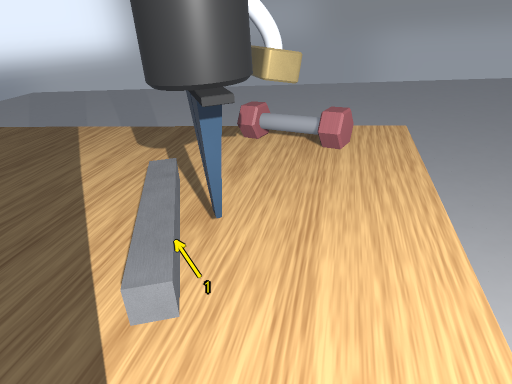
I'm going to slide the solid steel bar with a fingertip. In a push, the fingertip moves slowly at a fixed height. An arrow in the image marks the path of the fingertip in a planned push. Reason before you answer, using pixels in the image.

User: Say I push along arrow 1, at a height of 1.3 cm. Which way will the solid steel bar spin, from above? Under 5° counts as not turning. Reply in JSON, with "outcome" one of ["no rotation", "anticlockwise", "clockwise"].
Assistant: Center of mass: (160, 216)
Path: (199, 276) to (176, 241)
The line of the push goes through the center of mass.
That leaves almost no lever to turn it.
Answer: {"outcome": "no rotation"}
